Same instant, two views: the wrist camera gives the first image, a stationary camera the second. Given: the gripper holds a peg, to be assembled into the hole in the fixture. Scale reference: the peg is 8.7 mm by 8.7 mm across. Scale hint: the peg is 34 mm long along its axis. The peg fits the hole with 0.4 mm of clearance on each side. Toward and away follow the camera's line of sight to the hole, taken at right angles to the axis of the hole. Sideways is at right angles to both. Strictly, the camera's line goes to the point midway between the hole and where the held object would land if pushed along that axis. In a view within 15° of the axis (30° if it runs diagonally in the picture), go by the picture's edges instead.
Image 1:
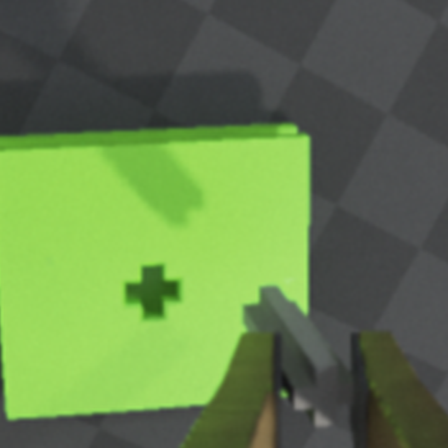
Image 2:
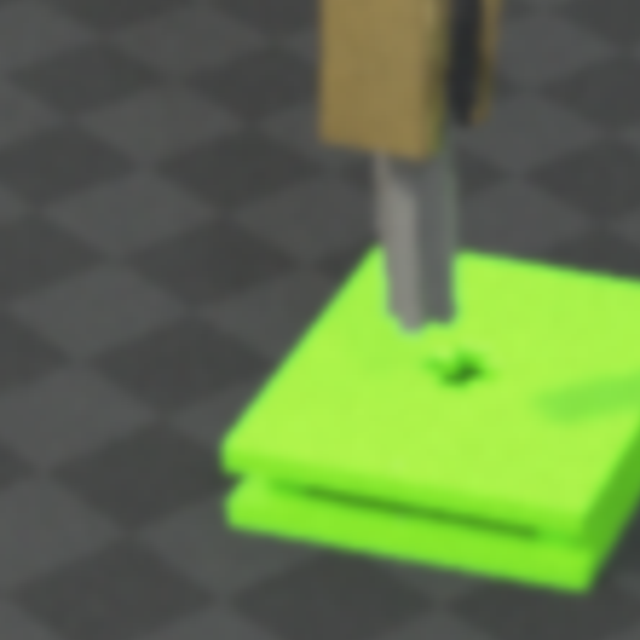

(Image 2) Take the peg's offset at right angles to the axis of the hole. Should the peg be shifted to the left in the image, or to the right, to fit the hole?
It should be shifted to the right.
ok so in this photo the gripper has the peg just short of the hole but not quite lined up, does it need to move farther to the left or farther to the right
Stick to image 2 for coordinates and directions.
farther to the right
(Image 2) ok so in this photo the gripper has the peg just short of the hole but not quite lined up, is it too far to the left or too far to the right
too far to the left
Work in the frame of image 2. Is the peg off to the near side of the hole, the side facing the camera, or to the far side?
near
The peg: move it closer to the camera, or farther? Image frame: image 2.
Farther
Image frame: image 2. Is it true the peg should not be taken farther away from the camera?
No
